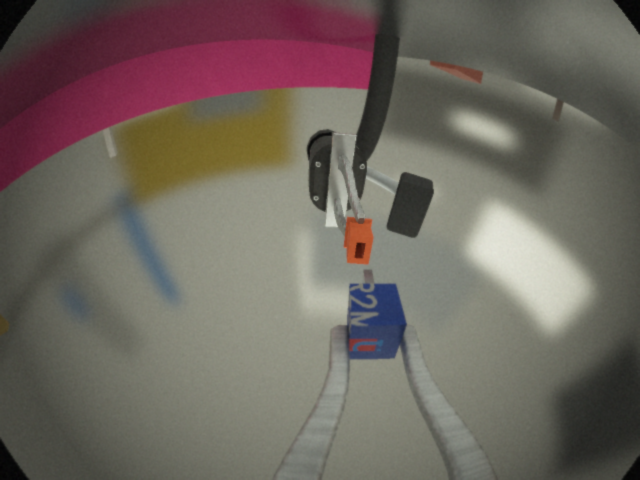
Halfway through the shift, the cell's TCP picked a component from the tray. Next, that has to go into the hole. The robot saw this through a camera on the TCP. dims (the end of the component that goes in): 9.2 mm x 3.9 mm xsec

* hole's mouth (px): (359, 250)
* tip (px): (366, 277)
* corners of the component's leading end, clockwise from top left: (363, 269), (371, 269), (369, 284), (361, 284)
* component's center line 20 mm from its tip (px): (371, 309)
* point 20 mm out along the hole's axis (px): (362, 272)
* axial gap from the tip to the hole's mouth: 29.4 mm
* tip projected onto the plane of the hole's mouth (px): (361, 244)
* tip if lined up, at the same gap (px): (364, 284)
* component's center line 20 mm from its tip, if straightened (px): (371, 309)
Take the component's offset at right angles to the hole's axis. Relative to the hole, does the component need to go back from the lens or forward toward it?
Back from the lens, 4.0 mm.
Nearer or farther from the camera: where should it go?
farther
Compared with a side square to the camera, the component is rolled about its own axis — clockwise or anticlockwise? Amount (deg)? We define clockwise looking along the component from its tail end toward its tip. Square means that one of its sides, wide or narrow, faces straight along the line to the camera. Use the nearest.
12° clockwise
